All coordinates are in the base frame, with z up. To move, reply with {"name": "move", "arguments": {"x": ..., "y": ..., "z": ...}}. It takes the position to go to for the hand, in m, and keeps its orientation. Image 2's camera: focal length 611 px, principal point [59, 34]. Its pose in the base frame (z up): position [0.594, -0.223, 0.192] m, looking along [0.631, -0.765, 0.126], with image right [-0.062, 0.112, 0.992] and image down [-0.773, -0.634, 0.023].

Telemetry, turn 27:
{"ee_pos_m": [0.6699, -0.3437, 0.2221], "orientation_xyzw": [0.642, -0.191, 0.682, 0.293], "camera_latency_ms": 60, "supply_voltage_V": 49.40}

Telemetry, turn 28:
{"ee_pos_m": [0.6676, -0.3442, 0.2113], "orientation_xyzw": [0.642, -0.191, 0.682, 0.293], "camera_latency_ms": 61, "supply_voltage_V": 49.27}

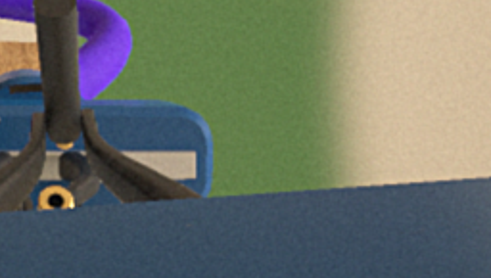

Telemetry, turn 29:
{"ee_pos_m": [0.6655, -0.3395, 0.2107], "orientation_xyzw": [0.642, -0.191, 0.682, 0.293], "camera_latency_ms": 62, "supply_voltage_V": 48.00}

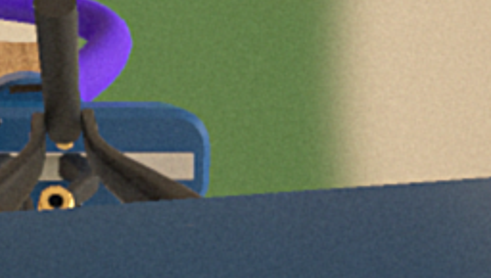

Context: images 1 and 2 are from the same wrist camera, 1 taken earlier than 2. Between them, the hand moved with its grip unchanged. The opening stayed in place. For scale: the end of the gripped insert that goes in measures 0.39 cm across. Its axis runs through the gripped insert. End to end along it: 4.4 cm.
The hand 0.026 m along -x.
{"name": "move", "arguments": {"x": 0.6395, "y": -0.3395, "z": 0.2107}}

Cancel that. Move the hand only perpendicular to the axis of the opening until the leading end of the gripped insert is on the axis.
{"name": "move", "arguments": {"x": 0.6655, "y": -0.3395, "z": 0.2106}}
